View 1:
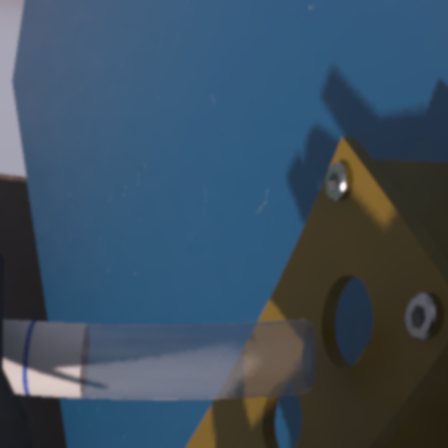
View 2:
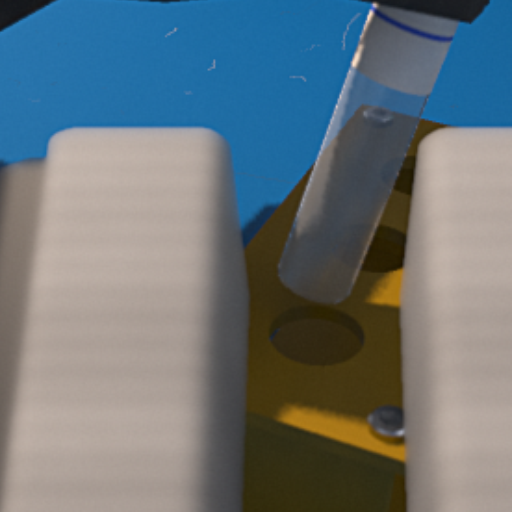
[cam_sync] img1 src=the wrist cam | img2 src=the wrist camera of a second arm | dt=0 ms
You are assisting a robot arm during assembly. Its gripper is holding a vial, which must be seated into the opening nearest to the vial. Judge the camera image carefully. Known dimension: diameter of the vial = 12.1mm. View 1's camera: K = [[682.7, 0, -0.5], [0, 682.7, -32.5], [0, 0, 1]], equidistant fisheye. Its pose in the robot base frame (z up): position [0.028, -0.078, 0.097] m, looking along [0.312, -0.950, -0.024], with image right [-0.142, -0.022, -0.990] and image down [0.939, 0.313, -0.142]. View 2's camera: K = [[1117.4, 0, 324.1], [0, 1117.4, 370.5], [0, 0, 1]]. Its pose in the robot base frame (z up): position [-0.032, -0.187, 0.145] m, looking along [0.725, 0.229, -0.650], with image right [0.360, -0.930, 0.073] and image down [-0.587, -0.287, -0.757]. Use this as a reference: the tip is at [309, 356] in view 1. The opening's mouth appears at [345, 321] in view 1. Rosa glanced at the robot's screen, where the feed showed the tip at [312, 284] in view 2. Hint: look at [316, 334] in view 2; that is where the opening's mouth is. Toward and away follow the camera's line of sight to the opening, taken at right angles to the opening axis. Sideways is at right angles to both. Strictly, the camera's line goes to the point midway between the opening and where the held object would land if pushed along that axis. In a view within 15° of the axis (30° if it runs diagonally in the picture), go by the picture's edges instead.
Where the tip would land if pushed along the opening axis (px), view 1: [340, 354]
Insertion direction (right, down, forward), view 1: [0.99, 0.14, 0.02]
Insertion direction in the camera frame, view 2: [-0.07, 0.76, 0.65]
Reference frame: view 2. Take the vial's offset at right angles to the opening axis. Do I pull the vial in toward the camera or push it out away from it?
Pull it in toward the camera, 5 mm.
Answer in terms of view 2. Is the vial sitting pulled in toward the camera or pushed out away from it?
Pushed out away from the camera, 5 mm.
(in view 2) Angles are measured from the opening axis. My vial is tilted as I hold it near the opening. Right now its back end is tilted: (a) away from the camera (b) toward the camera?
a
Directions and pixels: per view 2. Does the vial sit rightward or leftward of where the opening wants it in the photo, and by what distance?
Leftward, 1 mm
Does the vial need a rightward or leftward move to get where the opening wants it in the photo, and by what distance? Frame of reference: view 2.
Rightward, 1 mm
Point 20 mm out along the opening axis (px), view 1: [232, 325]
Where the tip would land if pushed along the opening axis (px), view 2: [309, 313]
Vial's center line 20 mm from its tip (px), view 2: [355, 171]
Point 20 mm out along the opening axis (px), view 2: [326, 228]
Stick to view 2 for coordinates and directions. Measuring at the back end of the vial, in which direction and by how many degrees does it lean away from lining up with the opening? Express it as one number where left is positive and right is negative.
-15°
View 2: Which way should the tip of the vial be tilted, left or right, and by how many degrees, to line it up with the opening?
Right, 15 degrees
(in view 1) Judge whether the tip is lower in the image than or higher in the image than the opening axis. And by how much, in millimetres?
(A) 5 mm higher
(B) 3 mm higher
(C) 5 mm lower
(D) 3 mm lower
C
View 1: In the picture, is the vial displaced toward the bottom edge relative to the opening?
Yes
